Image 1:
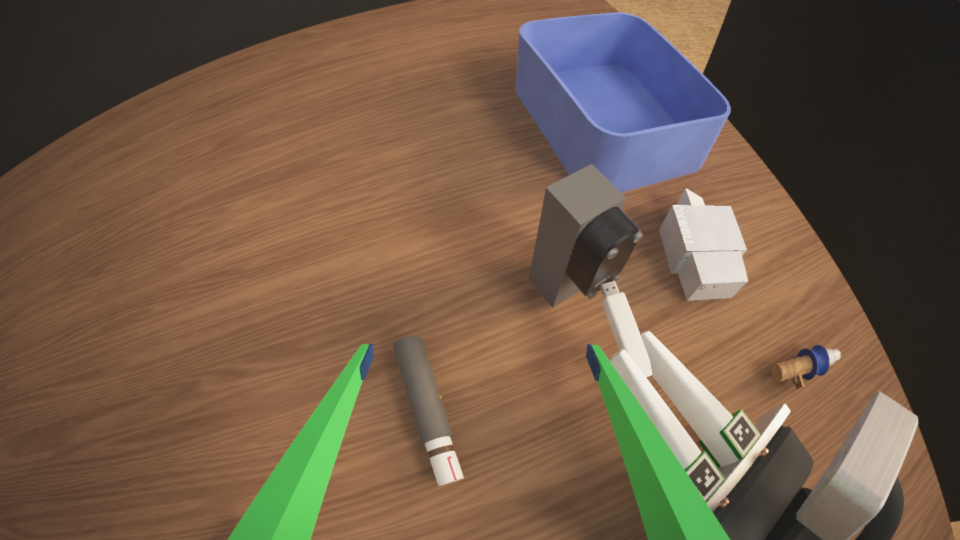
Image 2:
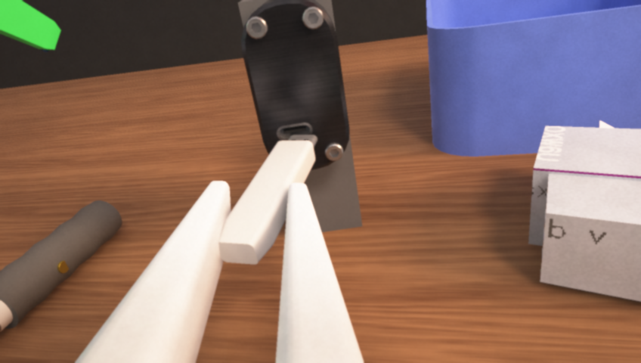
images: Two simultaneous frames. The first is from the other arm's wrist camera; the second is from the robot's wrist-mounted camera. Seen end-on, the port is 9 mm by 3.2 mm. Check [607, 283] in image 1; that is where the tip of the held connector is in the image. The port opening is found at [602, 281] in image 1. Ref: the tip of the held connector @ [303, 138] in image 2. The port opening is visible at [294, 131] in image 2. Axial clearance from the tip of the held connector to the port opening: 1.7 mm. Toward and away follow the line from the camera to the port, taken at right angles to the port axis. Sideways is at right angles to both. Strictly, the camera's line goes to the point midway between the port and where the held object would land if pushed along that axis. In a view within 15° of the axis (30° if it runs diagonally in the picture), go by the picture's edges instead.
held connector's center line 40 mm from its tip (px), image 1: [637, 363]
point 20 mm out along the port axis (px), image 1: [629, 313]
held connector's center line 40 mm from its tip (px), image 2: [251, 229]
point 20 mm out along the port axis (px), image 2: [292, 159]
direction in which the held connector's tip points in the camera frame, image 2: [0.25, -0.56, 0.79]
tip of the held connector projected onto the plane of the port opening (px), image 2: [303, 136]
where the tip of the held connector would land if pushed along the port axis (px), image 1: [604, 280]

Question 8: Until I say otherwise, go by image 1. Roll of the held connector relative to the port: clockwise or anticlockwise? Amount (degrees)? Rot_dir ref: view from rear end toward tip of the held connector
clockwise, 1.1 degrees

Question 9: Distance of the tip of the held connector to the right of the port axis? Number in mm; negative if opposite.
+1

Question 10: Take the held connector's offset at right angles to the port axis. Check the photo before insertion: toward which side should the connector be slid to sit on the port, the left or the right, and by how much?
The left, 1 mm

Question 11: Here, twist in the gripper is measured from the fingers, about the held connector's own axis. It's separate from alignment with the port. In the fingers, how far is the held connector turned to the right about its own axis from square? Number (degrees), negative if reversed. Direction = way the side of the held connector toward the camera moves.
-11.9

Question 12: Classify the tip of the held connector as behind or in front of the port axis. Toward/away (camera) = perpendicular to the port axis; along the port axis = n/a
behind

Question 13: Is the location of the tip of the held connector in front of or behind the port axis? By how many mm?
behind, 3 mm

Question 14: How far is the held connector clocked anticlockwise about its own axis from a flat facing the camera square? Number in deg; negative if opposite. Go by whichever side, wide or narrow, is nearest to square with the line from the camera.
-25.8

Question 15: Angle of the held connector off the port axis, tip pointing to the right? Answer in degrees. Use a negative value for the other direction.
+18.2

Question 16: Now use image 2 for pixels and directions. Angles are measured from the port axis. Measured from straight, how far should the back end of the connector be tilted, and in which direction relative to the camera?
10.3°, toward the camera

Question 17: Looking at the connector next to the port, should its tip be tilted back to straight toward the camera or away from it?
Its tip should be tilted back away from the camera.
